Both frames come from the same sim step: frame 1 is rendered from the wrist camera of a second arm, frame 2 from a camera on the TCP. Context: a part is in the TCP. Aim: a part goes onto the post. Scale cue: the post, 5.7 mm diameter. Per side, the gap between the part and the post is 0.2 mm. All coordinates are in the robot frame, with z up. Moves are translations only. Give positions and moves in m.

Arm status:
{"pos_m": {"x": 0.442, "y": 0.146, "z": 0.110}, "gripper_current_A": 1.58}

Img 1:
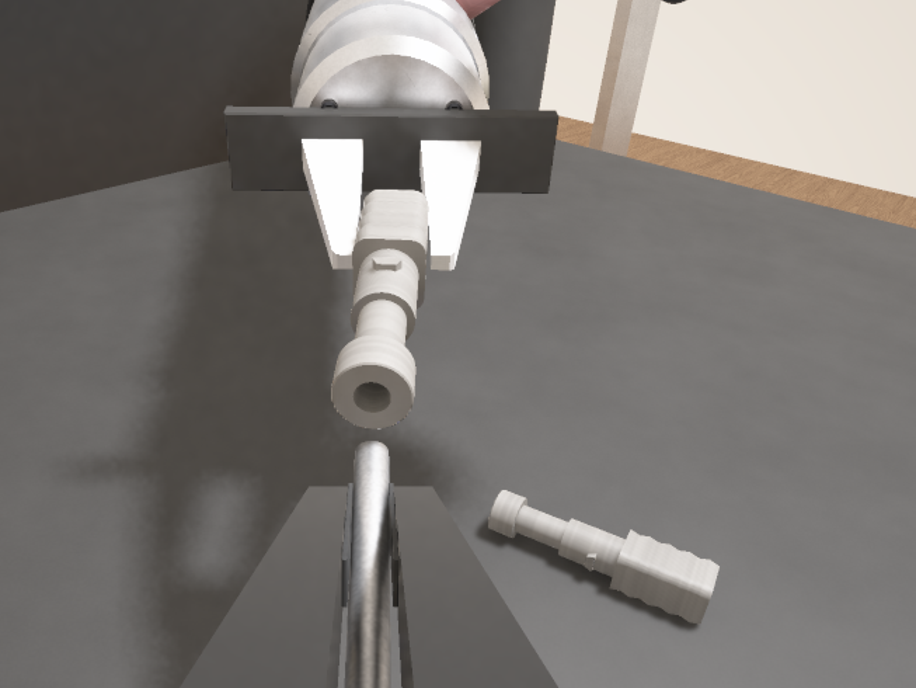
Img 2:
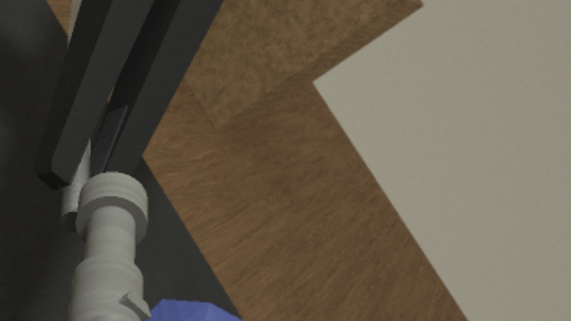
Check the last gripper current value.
1.58 A
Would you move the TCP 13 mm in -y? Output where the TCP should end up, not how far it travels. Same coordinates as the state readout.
{"x": 0.442, "y": 0.133, "z": 0.110}
